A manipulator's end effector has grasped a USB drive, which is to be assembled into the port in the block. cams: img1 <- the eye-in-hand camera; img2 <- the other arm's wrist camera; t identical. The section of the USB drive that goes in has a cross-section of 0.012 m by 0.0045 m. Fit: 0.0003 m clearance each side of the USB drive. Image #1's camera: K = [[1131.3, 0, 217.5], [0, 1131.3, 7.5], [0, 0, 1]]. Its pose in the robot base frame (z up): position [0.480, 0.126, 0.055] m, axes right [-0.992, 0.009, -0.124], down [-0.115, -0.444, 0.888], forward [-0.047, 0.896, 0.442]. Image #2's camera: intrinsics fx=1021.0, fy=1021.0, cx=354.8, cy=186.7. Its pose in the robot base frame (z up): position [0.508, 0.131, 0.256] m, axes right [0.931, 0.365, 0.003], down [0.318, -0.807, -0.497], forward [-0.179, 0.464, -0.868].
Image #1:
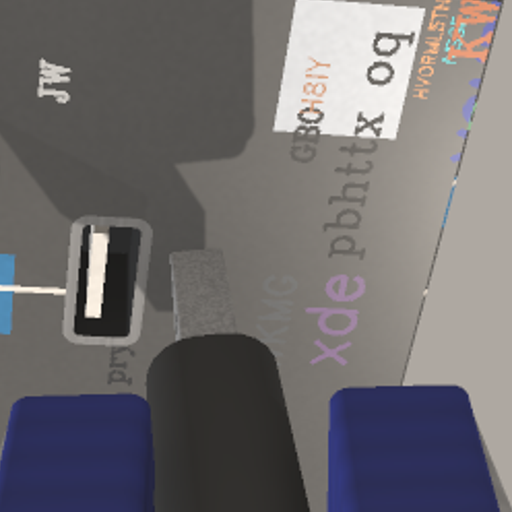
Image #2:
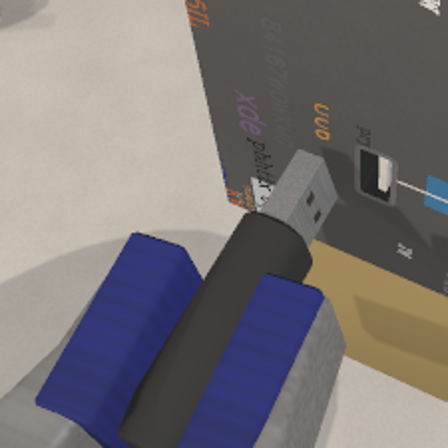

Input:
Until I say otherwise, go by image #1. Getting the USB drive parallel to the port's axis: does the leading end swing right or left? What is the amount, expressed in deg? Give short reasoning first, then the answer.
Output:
Leading end at x=199, y=305
20 mm back along its center line: x=224, y=481
If it were straight, that would be at x=212, y=495
The difference has a component of 11.4 px right
At about 13.91 px/mm, that's 11.4 / 13.91 = 0.8 mm
Its back end leans asin(0.8 / 20) = 2° that way, so its leading end points left
Answer: Right, 2 degrees
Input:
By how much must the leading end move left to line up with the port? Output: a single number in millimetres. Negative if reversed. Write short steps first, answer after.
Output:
Leading end at x=199, y=305, port at x=106, y=282
Gap along the axis ≈ 2.8 mm
Pushed straight in, it lands at x=197, y=283
Its miss has a component of 90.8 px right
Scale that way ≈ 11.17 px/mm
Offset = 90.8 / 11.17 = 8.1 mm
Answer: +8.1
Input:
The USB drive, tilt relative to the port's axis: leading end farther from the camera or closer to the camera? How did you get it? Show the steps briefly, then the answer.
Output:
If it were straight, the USB drive would be seen about 42° from end-on
It's seen about 38° from end-on
Its back end leans 42 - 38 = 4° closer to the camera, so its leading end points farther from the camera
Answer: Farther
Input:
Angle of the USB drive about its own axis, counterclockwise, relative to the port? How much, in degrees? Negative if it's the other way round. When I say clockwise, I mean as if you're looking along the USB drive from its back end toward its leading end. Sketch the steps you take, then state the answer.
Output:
Across its leading end, its midline runs from x=173, y=307 to x=224, y=302
Matched to the port, that would run from x=173, y=304 to x=224, y=306
So it's rolled about 9° counterclockwise
Answer: +9
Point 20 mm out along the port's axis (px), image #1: x=100, y=464
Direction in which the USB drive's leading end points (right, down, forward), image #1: [-0.11, -0.39, 0.91]
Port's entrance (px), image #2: x=375, y=176
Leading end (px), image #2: x=319, y=172
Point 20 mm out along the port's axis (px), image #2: x=316, y=285
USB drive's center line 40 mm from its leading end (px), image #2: x=180, y=404
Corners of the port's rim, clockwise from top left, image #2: x=360, y=148, x=392, y=161, x=389, y=203, x=359, y=190
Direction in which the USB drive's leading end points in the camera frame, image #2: [0.46, -0.80, 0.38]
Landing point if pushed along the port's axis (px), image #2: x=327, y=158
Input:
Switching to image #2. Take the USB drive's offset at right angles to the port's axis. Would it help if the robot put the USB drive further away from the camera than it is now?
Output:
No
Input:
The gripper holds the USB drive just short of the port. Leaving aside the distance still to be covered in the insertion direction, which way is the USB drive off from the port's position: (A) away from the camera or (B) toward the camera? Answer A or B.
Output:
A
